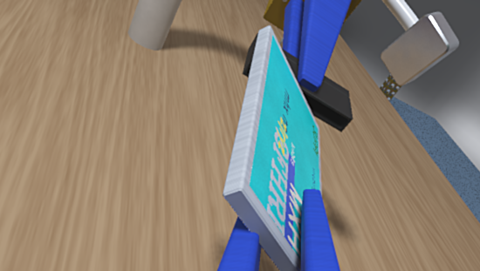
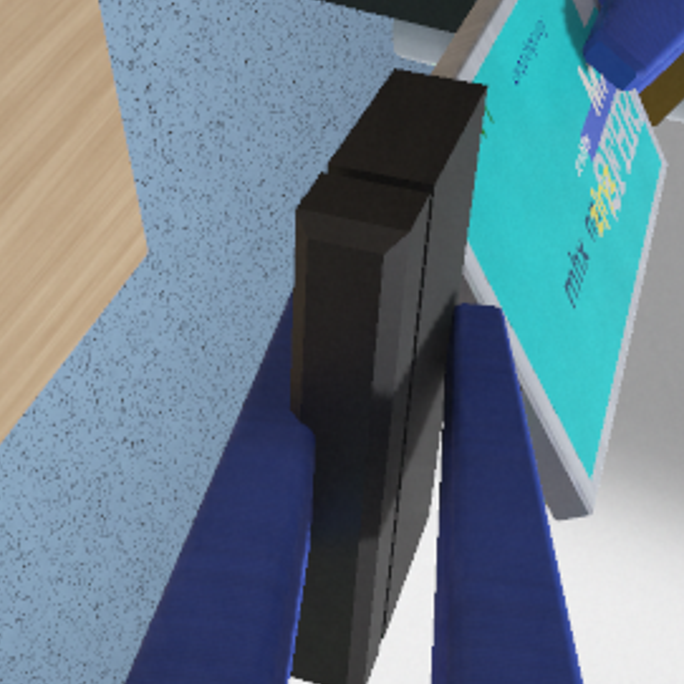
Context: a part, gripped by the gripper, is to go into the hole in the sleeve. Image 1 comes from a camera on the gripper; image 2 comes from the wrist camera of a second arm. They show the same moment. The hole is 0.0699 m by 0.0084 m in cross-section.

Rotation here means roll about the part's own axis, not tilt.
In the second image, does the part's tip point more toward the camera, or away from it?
Toward
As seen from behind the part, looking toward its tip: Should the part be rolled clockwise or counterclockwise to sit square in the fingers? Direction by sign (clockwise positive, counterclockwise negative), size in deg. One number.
28
